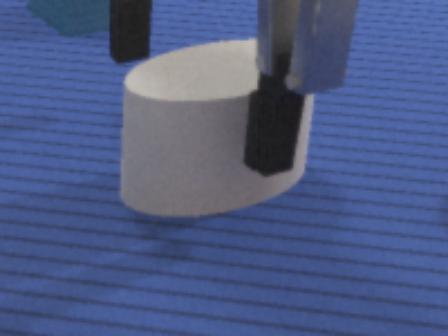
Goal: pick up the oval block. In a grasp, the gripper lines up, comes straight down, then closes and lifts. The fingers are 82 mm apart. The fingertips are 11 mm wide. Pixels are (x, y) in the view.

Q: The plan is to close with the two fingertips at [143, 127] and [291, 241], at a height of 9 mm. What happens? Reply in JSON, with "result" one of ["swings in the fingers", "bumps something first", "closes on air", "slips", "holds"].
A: {"result": "holds"}
